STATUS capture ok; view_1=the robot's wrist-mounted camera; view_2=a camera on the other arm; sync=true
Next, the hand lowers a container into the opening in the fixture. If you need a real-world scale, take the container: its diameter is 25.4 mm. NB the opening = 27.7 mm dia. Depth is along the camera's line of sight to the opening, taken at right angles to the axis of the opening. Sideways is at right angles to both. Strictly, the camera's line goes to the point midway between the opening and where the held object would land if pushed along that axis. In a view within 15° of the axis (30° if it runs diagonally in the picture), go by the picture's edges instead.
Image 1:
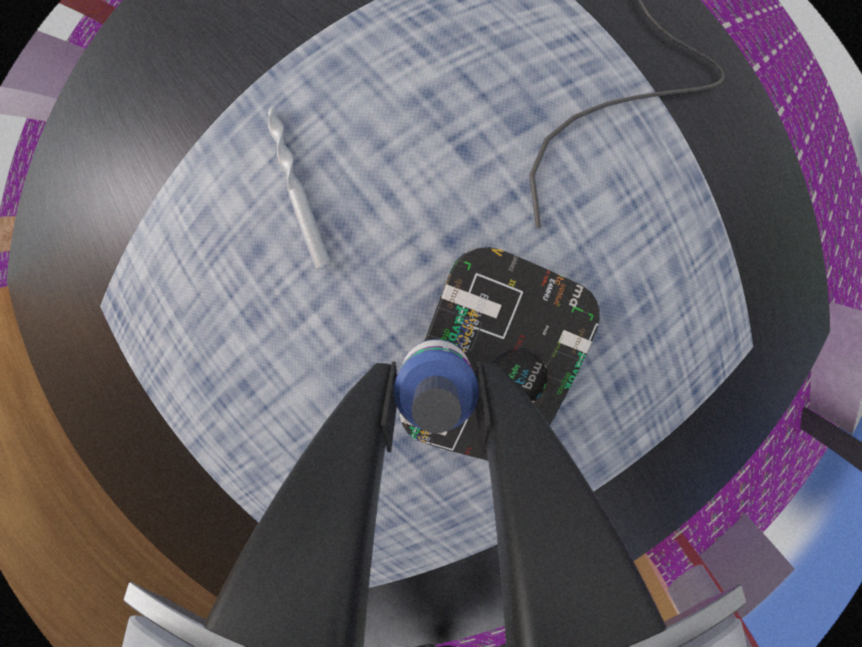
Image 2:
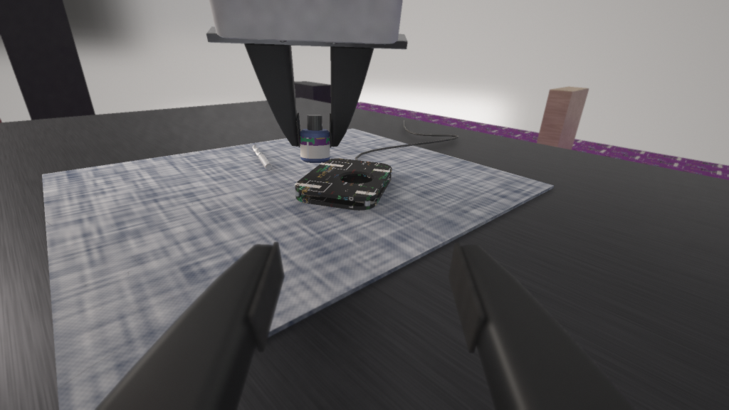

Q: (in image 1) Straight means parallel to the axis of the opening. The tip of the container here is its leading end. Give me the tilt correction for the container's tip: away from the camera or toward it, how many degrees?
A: Toward the camera, 6°
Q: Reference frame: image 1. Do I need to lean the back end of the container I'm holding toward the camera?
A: No.
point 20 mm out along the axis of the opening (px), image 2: (357, 155)
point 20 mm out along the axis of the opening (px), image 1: (531, 403)
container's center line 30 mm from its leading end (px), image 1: (436, 399)
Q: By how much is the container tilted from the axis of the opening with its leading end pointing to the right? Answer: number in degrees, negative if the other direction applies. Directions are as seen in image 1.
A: -2
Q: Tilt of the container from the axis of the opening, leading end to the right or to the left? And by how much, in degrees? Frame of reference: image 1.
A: left, 2°
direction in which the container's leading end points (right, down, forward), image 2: [-0.03, 0.95, 0.31]
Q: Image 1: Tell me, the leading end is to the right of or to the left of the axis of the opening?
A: left
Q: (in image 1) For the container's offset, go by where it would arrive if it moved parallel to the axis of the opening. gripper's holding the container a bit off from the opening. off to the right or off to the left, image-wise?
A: to the left
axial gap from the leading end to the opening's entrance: 11.7 mm
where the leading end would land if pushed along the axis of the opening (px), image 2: (315, 173)
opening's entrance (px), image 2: (356, 177)
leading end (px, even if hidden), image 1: (436, 372)
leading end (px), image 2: (315, 160)
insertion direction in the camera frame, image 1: [0.01, -0.24, 0.97]
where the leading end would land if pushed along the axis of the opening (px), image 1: (436, 361)
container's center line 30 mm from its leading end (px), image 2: (314, 125)
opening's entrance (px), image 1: (519, 382)
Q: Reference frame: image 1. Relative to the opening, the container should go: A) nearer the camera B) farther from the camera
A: B
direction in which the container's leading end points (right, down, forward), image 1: [0.00, -0.12, 0.99]
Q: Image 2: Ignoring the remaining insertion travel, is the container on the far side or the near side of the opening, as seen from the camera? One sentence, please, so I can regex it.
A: It is on the far side.
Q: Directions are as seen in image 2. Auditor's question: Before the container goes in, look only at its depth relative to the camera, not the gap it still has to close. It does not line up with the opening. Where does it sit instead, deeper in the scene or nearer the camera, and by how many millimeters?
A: Deeper in the scene, 9.7 mm
